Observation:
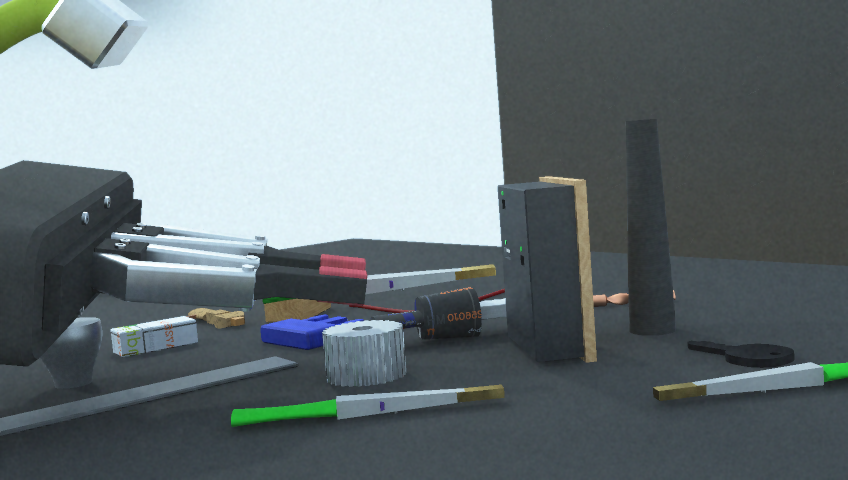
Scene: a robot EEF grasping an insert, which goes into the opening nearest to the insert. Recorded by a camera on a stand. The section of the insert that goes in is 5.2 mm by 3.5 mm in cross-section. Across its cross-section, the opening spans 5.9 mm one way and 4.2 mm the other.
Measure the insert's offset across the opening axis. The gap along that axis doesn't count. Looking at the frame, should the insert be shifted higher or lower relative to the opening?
Higher
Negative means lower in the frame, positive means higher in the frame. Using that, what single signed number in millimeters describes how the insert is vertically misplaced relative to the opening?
-2.6 mm
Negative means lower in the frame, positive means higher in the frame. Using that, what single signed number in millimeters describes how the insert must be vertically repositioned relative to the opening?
+2.6 mm
